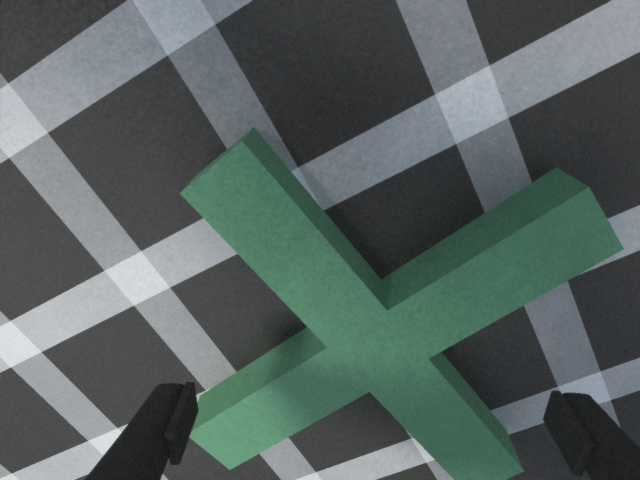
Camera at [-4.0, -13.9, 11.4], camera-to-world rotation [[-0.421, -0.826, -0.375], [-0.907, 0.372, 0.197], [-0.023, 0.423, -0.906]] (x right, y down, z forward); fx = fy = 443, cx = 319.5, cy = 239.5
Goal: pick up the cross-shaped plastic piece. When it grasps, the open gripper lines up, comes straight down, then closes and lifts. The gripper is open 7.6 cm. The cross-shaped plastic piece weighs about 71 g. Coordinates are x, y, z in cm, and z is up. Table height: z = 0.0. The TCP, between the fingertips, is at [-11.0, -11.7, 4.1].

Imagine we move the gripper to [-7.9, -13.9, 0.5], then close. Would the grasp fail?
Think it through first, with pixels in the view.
Open fingertips: [246, 184] and [545, 189]
Their height above the table: 0.5 cm
Way in: a finger hits the cross-shaped plastic piece at [568, 199].
Answer: Yes.

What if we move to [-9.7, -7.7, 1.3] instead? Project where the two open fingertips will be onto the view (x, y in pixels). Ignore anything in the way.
[81, 334] and [349, 340]

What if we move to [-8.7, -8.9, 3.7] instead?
[41, 349] and [385, 357]

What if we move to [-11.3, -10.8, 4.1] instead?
[169, 419] and [509, 428]
